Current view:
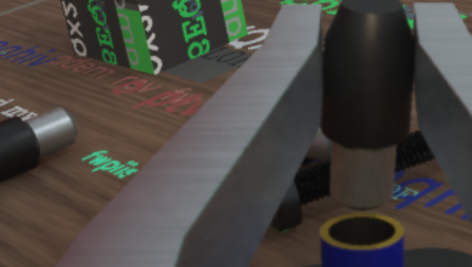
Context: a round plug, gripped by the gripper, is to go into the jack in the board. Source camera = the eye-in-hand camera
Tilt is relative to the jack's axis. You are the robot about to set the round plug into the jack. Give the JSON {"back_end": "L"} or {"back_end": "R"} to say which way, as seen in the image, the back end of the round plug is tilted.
{"back_end": "R"}
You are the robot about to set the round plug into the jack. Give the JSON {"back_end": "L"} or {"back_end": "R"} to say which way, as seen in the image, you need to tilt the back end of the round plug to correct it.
{"back_end": "L"}
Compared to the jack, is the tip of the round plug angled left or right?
Left.
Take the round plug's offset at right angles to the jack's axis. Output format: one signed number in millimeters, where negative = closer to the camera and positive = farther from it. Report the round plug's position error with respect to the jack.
5.4
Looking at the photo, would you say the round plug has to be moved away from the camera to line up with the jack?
No
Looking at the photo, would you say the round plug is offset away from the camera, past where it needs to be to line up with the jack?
Yes
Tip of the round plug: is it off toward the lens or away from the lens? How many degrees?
Away from the lens, 6°
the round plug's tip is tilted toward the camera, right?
no
